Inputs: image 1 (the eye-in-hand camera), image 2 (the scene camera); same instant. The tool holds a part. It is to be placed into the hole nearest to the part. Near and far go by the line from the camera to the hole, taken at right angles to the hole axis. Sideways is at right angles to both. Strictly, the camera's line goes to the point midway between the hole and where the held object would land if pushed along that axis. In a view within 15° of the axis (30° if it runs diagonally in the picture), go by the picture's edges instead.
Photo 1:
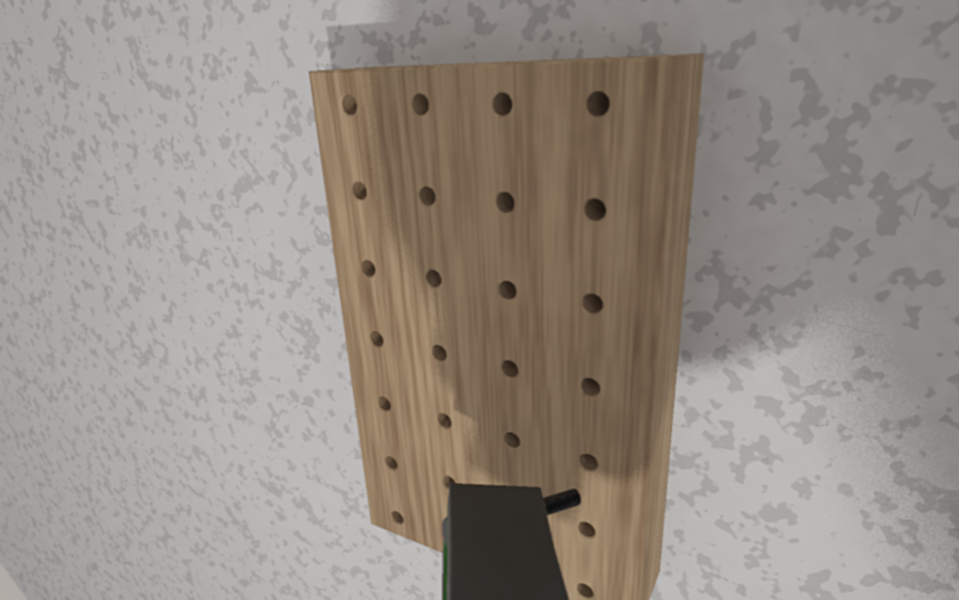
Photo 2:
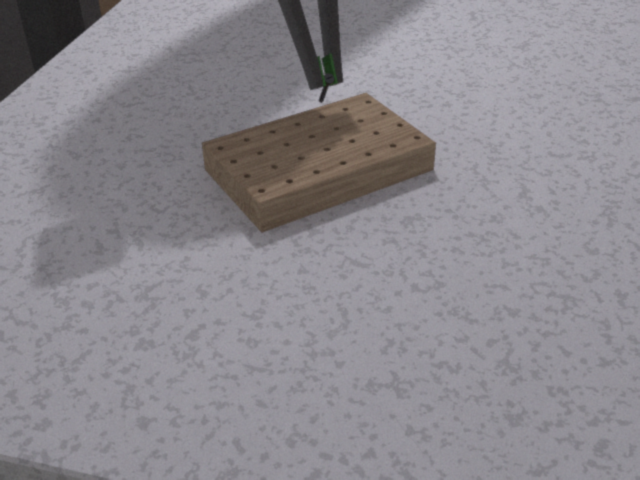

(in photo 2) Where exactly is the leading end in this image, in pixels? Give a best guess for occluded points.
(320, 100)
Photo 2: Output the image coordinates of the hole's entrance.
(321, 116)
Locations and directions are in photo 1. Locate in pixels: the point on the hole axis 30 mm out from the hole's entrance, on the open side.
(535, 544)
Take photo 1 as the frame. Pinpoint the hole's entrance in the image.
(587, 462)
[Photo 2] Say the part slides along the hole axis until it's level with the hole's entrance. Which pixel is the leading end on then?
(321, 115)
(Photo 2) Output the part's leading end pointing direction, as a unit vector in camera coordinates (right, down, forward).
[-0.18, 0.34, 0.92]
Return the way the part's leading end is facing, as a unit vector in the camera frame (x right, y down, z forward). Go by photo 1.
[0.89, -0.11, 0.45]
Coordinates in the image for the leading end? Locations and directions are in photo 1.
(576, 496)
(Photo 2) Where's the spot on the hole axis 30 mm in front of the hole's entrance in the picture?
(321, 79)
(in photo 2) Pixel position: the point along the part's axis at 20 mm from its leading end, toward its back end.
(325, 86)
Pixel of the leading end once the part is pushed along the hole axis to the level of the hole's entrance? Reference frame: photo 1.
(595, 466)
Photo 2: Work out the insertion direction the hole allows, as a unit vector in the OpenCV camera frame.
[0.02, 0.79, 0.62]
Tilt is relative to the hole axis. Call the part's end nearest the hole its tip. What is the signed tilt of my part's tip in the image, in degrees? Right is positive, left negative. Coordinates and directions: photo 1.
33°
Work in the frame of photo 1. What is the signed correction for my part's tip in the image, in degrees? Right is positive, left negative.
-33°
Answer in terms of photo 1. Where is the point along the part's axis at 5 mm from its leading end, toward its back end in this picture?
(558, 502)
